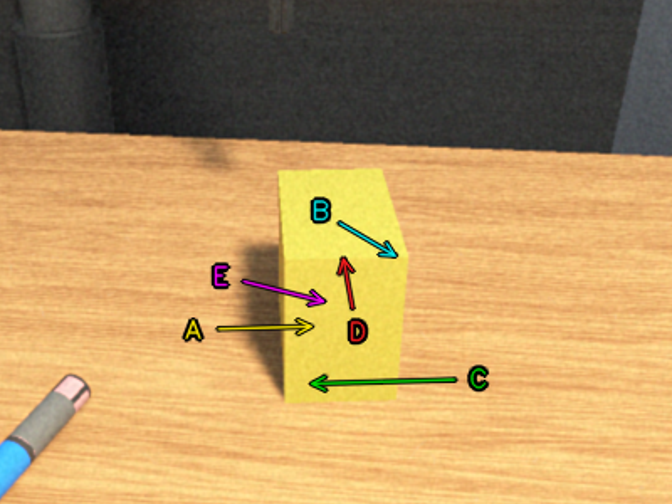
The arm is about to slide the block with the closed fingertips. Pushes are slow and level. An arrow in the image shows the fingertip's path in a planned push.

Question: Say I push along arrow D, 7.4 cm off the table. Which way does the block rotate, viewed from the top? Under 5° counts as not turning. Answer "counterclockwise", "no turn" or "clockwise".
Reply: no turn
